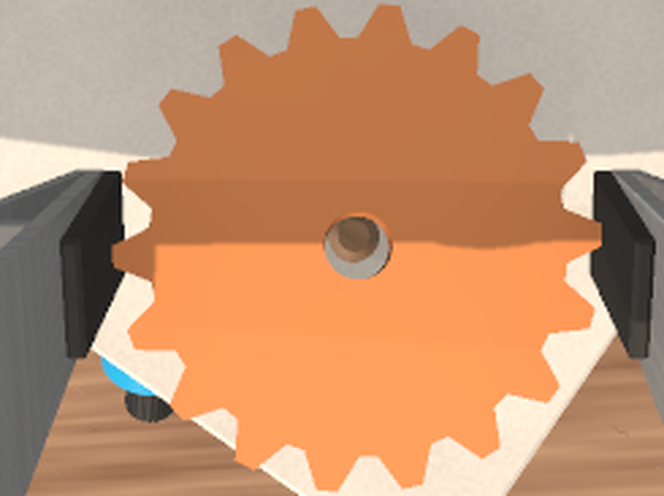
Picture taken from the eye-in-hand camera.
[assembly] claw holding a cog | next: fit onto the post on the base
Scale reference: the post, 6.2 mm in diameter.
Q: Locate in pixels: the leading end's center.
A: (356, 247)

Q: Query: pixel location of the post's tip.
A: (353, 236)

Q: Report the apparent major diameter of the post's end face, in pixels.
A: 31 px

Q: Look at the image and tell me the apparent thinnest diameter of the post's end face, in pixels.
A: 31 px

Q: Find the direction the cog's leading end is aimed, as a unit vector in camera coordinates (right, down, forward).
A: [-0.02, 0.06, 1.00]

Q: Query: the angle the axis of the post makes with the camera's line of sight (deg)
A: 1°

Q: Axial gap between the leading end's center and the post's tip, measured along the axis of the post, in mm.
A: Hard to tell when looking along the axis: probably 2 to 20 mm. A look from the side would settle it.

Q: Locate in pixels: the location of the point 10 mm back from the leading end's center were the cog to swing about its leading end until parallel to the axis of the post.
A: (357, 246)

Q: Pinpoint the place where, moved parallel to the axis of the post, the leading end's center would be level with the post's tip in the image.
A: (356, 249)

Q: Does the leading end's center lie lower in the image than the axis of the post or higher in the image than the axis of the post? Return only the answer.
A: Lower

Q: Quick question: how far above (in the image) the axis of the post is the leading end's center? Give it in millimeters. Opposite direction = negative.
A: -1.6

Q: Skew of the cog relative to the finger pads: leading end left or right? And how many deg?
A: Left, 1°

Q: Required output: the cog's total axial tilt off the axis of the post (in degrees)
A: 1°
